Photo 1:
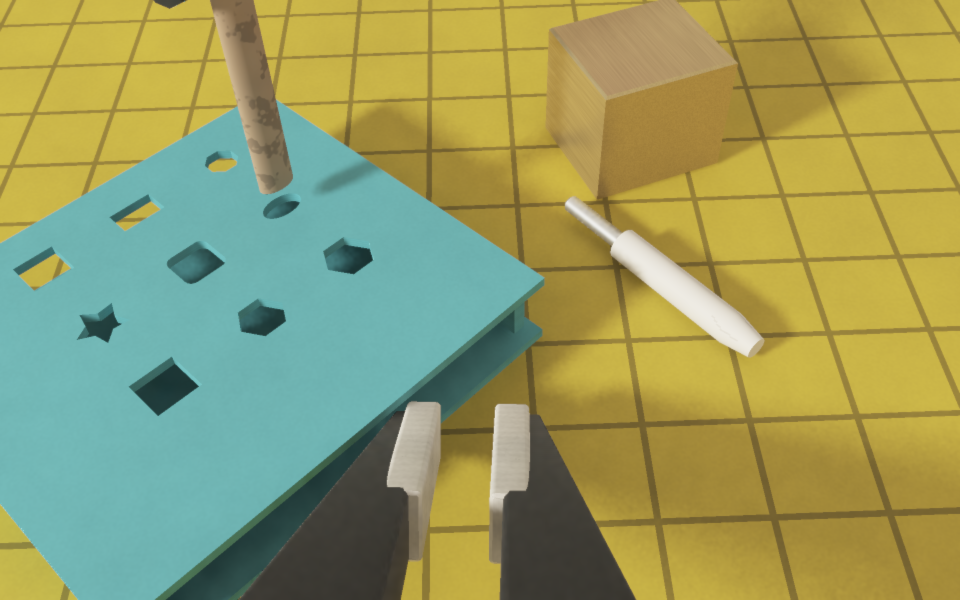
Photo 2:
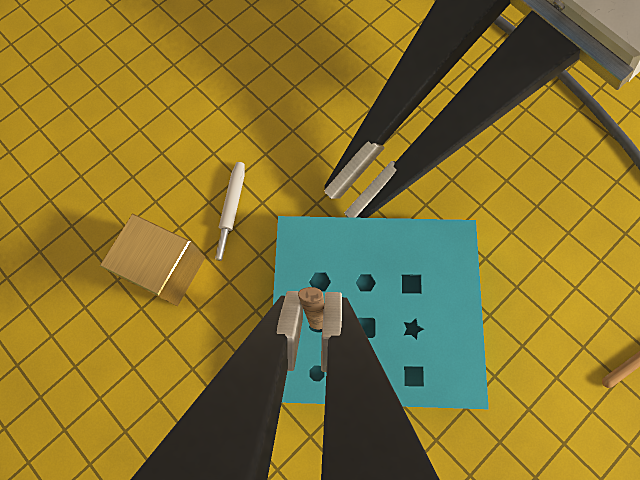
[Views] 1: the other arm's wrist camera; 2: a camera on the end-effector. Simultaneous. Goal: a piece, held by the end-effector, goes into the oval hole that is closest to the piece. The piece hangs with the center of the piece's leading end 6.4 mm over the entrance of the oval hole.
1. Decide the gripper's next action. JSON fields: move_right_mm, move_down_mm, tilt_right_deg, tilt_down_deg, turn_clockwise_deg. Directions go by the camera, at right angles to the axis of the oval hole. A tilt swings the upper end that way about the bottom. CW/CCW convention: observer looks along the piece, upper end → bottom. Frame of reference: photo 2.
{"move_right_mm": 0.0, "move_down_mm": 0.1, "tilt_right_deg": 0, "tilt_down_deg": 0, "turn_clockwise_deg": 0}
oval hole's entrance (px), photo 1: (281, 205)
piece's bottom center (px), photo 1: (276, 184)
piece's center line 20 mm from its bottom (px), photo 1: (258, 108)
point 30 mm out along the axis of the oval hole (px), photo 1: (254, 93)
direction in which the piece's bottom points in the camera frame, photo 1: [0.03, 0.66, 0.75]
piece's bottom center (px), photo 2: (318, 324)
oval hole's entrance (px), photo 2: (318, 326)
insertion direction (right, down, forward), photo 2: [0.03, 0.30, 0.95]
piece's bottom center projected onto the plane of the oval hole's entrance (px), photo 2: (318, 326)
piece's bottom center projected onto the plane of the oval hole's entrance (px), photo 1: (282, 206)
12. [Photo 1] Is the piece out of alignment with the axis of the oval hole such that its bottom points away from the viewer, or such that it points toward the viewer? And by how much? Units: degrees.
0°
